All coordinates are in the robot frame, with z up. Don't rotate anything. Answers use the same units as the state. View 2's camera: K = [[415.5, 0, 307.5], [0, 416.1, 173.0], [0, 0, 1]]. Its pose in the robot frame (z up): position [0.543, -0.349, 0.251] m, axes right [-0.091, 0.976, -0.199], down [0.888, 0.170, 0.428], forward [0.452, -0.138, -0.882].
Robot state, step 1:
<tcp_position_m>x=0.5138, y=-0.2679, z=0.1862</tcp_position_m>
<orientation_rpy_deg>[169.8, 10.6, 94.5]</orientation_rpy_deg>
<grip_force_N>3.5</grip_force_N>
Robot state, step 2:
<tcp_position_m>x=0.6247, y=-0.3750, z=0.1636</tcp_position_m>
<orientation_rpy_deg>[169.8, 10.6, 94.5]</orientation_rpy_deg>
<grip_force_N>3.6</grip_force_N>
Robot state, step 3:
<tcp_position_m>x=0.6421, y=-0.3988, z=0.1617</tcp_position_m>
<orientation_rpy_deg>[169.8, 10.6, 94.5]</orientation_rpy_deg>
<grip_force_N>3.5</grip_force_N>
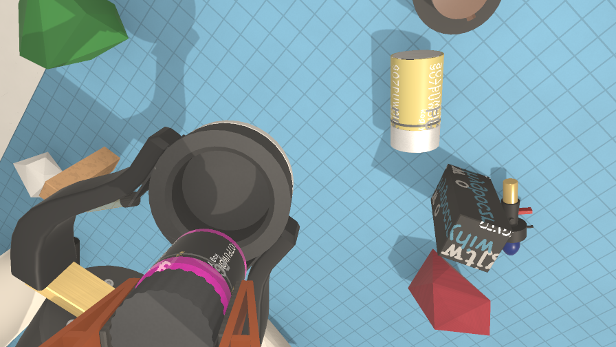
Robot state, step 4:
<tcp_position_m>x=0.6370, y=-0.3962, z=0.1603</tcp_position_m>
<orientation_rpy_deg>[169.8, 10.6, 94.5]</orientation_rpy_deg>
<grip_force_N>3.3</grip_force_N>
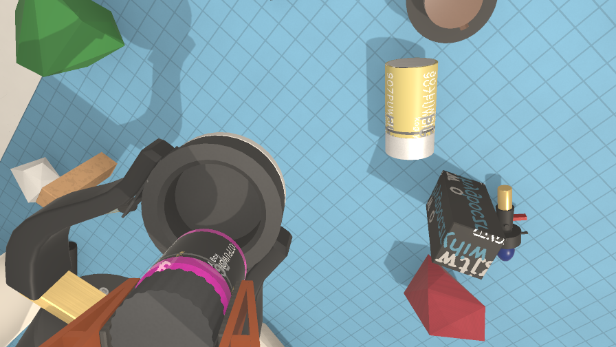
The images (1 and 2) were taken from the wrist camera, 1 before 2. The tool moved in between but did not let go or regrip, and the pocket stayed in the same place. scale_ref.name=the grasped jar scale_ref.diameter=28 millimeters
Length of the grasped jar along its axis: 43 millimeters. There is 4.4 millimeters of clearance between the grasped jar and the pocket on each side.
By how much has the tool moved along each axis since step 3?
x=-0.0051, y=0.0026, z=-0.0014
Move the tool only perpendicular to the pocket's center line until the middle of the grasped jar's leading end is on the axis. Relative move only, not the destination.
x=-0.0141, y=-0.0028, z=-0.0023
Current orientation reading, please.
[169.8, 10.6, 94.5]
